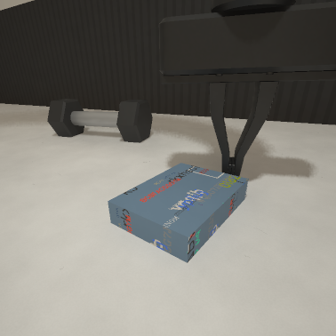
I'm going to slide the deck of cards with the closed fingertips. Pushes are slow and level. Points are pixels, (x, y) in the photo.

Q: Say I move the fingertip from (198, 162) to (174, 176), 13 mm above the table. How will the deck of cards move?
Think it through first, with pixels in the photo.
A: In the photo, it goes mostly left.
The center of mass is at (183, 199).
The push's line passes above the center of mass.
Pushing left, above the center of mass, turns it counterclockwise.
Answer: It slides, and turns counterclockwise by about 20° (seen from above).
